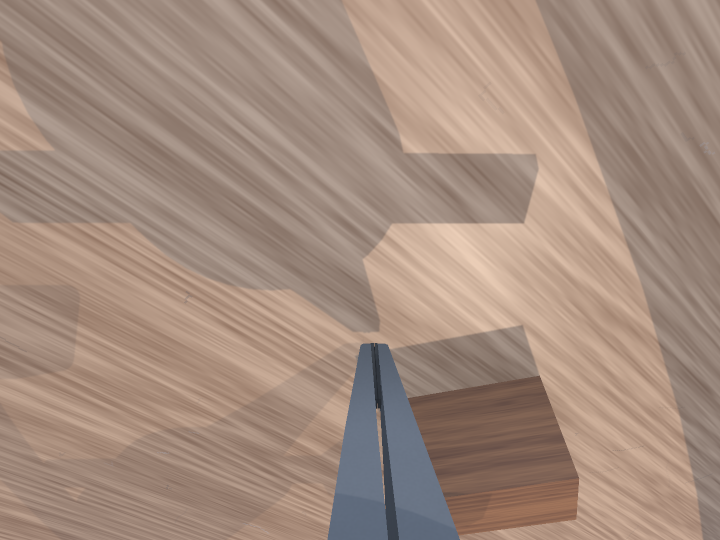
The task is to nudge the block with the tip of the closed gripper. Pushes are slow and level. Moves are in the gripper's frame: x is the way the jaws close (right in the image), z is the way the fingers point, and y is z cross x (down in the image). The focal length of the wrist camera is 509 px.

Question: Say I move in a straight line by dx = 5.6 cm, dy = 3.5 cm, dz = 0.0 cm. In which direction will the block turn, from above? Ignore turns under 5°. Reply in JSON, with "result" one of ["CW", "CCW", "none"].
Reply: {"result": "CW"}
